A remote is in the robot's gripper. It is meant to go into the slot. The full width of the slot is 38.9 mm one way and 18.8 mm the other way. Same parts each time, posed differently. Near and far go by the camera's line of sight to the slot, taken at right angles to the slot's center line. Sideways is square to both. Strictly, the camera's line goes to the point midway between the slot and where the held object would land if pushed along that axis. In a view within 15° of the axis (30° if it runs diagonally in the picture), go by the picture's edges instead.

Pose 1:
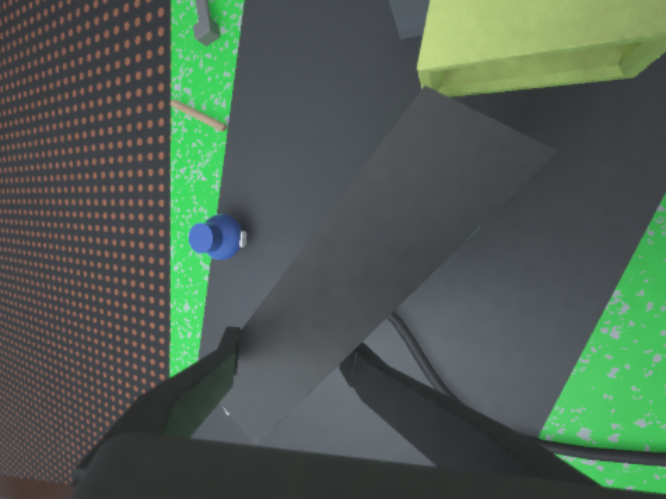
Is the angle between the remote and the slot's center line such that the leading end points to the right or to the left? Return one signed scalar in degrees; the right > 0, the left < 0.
+30.4
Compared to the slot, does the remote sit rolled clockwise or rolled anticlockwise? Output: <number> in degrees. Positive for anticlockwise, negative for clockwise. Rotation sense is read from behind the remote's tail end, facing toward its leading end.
+2.3
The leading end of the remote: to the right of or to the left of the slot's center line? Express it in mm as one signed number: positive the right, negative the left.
-5.7
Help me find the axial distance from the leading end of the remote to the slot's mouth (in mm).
12.3

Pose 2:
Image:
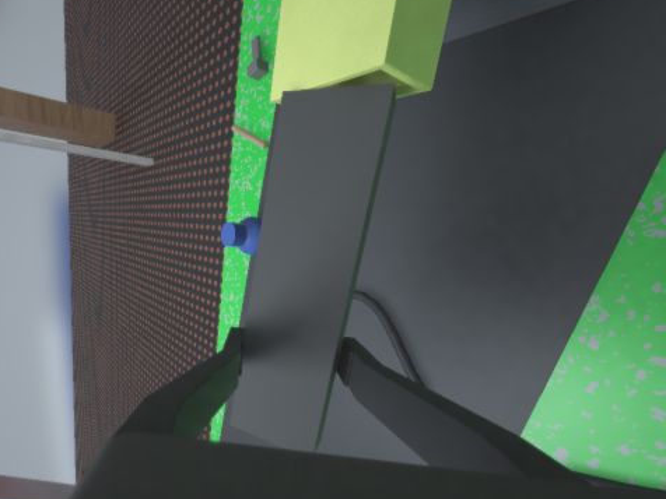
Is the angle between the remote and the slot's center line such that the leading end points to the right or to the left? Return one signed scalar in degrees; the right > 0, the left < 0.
+1.8
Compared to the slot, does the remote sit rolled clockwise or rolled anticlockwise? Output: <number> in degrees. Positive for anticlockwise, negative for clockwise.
-27.2
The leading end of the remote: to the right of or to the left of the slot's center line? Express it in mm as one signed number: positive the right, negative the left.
-1.5
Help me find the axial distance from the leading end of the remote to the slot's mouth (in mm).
1.0

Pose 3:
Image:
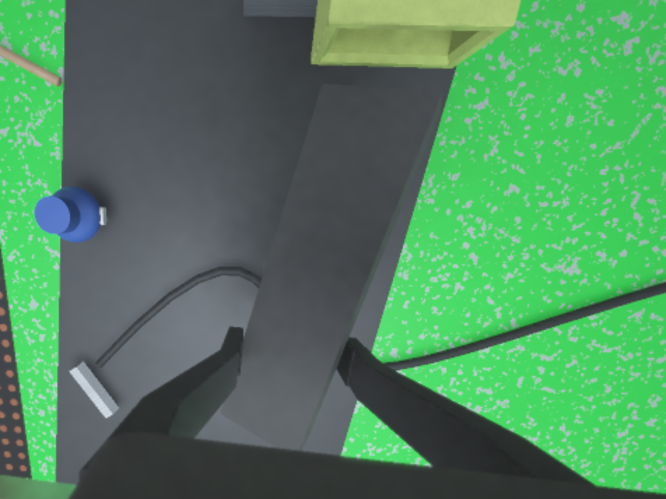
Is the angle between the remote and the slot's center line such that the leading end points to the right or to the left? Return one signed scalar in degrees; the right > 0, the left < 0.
+10.7
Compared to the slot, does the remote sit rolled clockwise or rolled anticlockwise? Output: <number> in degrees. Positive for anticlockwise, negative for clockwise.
+26.8
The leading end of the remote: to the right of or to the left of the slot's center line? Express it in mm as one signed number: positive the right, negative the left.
-2.4
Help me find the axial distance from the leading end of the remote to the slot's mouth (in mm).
11.3

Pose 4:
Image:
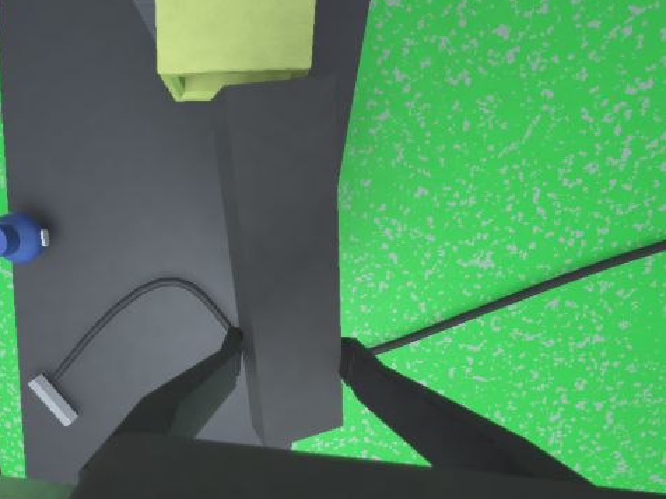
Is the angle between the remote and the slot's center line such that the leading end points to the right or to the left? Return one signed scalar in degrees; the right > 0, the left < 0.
-8.2
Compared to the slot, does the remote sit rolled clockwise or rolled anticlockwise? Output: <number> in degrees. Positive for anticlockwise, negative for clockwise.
-20.3
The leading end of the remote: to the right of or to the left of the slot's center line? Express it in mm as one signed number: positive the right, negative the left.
+12.2
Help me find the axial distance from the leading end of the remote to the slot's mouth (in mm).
3.6

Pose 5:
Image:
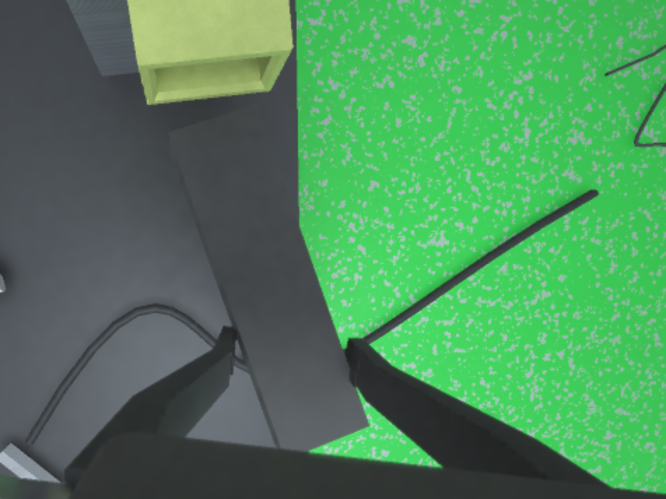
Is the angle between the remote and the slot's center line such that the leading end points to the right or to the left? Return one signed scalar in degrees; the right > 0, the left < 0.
-12.5
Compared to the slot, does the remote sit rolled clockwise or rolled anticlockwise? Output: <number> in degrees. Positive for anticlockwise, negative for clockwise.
-2.1
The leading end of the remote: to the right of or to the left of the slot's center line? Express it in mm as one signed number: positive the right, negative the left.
-3.1
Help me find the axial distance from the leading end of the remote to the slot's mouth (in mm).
8.6

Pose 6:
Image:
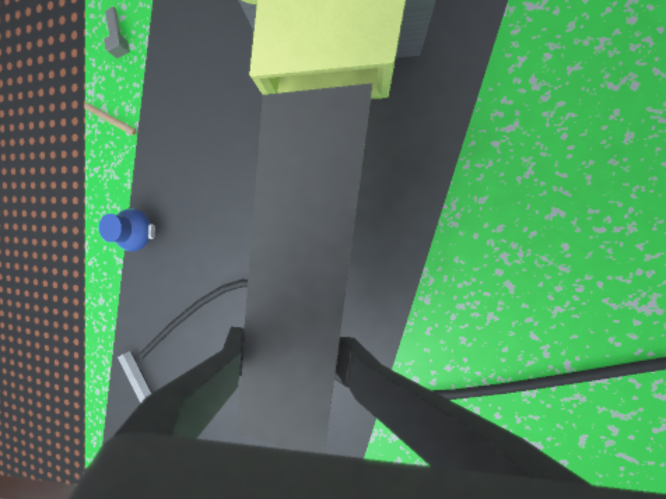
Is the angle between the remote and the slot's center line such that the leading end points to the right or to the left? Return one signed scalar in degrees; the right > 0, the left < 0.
-2.2
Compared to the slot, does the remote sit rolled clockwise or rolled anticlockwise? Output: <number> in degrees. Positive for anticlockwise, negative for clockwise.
-1.6
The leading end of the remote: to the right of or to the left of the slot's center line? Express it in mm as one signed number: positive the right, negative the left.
-0.8
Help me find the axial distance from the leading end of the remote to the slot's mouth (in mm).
6.0

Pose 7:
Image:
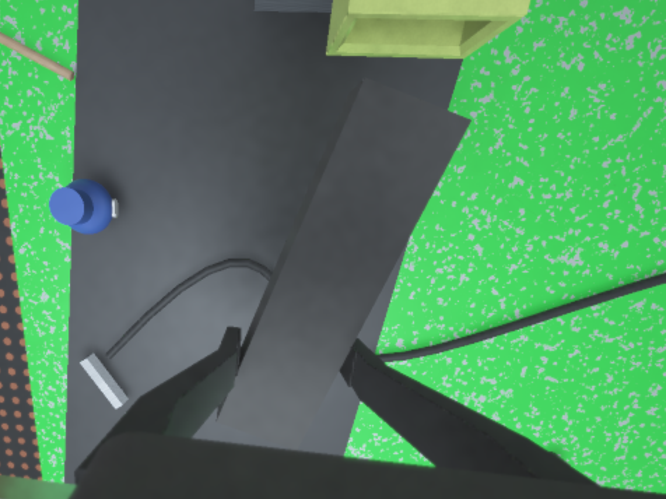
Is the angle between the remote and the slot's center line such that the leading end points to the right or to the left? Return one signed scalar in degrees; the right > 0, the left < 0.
+15.6
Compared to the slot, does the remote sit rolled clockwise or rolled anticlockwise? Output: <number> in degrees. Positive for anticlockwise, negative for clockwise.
-1.6
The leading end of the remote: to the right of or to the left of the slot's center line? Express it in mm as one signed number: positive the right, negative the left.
+2.0
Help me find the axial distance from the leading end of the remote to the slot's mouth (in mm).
18.9

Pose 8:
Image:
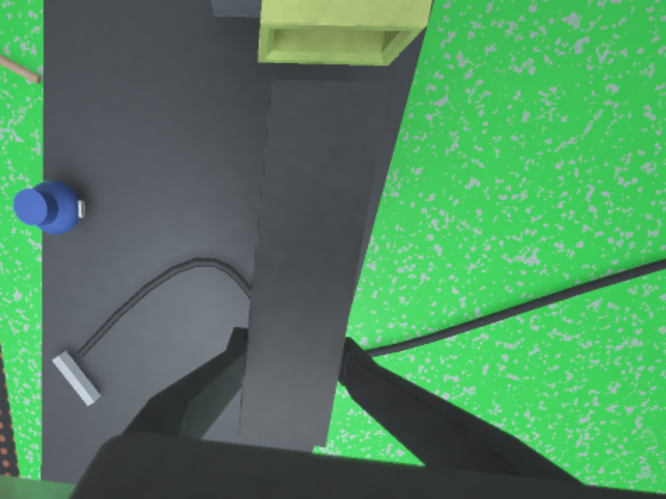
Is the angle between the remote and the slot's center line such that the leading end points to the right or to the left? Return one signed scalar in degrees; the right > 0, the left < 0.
0.0
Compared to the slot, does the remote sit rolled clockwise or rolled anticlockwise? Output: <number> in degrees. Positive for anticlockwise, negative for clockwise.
0.0
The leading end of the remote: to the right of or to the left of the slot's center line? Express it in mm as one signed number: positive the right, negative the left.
0.0
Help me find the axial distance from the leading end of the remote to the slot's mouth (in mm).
12.9
